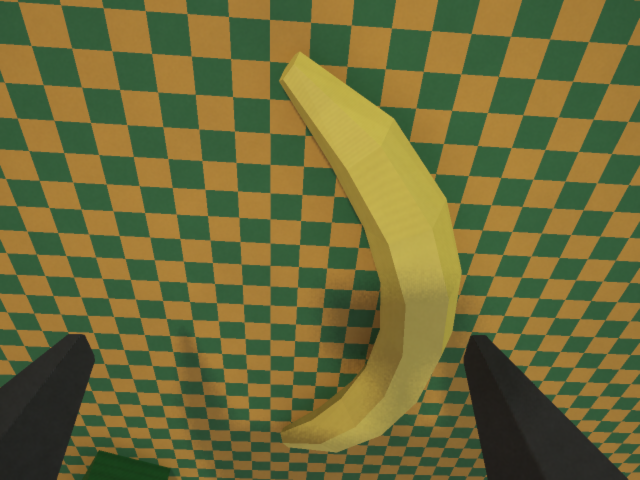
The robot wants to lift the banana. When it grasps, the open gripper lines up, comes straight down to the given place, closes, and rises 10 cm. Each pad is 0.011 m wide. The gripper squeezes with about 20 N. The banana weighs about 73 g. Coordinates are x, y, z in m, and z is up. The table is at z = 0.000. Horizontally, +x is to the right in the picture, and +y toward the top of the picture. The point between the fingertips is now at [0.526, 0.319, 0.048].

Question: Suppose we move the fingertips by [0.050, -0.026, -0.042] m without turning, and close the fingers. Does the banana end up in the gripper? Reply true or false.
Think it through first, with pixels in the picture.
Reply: Open fingertips: [290, 299] and [559, 300]
Their height above the table: 0.006 m
Way in: clear.
The fingers overlap it by 0.017 m from their tips.
Width at the pads: 0.027 m
Once gripped, the pads press on it head-on.
Weight: about 73 g
Center of mass: [384, 327], 0.015 m horizontally from the middle of where it's gripped
The pads can hold that.
Answer: true

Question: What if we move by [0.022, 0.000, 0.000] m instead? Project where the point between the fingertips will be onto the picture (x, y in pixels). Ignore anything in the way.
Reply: [363, 346]

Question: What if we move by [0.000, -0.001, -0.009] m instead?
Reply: [281, 323]

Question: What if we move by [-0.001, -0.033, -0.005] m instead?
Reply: [281, 399]

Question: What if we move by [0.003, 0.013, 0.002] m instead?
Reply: [289, 316]
